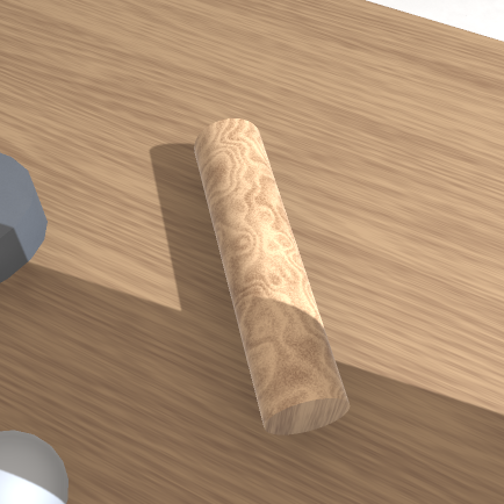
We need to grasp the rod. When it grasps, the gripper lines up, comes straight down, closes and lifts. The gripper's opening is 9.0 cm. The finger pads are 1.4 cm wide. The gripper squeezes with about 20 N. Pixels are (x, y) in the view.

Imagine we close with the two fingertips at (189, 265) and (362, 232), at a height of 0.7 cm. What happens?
It's held firmly, and lifts cleanly.
